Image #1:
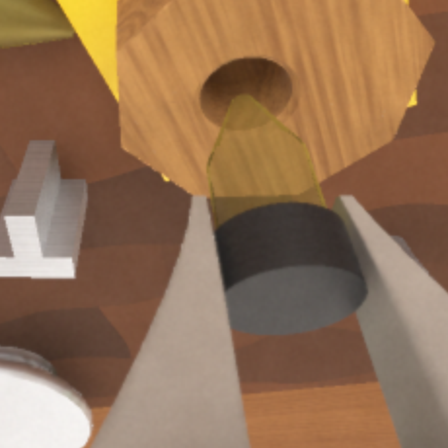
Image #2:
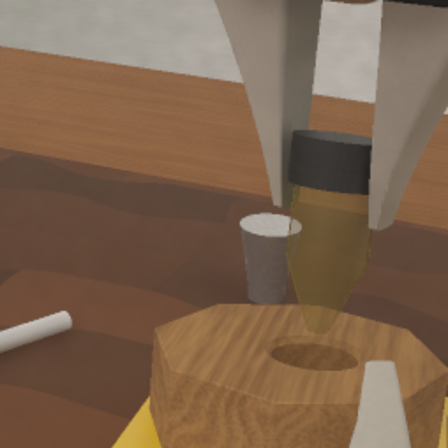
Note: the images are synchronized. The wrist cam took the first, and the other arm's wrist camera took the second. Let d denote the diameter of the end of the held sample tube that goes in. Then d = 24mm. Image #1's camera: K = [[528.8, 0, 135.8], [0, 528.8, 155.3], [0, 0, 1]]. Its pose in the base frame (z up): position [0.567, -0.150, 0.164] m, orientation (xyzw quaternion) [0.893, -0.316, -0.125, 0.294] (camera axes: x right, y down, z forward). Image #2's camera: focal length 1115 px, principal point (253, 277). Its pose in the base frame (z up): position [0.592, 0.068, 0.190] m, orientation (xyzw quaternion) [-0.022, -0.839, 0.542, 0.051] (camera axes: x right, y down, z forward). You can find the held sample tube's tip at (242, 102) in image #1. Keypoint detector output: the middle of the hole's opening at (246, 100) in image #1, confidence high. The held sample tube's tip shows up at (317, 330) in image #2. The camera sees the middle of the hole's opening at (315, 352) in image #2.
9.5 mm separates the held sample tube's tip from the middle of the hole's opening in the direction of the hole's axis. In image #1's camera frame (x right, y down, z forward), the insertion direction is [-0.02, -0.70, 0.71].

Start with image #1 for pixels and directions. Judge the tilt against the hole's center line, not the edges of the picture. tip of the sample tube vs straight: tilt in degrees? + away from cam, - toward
-3°
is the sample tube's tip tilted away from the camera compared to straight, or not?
no
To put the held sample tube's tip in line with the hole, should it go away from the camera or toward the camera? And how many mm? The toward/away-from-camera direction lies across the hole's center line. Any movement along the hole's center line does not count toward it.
7.6 mm away
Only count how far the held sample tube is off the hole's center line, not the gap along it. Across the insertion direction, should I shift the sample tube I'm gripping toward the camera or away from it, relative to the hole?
I should shift it away from the camera.
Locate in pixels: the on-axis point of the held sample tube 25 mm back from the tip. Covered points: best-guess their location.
(259, 174)
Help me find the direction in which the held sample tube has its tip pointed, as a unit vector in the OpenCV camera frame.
[-0.03, -0.74, 0.67]
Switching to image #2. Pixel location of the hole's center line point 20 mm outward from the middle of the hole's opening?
(321, 289)
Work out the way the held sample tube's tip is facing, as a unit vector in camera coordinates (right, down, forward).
[-0.11, 0.97, 0.23]
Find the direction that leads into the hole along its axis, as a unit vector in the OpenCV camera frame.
[-0.09, 0.96, 0.28]
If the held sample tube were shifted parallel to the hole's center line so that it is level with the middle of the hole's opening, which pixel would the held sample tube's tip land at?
(314, 360)
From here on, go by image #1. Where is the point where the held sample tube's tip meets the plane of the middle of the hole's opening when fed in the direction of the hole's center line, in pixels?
(236, 81)
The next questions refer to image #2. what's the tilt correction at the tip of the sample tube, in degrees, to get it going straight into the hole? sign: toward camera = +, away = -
-3°
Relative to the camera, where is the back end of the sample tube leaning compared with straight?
Away from the camera
